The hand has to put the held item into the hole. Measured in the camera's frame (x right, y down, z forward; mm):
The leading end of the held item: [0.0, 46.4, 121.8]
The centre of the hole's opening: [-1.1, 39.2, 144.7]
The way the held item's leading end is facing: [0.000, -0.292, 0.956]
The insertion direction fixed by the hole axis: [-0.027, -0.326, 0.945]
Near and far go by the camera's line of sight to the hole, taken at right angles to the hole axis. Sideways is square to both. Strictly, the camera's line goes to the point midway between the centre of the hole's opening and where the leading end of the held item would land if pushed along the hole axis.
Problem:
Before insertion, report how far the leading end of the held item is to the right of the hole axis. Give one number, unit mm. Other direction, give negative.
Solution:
0

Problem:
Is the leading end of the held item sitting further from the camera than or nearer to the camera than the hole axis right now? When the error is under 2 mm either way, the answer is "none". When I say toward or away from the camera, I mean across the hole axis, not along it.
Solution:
none

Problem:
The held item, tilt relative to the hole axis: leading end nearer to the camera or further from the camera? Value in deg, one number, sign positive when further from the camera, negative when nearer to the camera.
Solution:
+2

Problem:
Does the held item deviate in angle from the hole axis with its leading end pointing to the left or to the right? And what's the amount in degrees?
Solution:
right, 1°
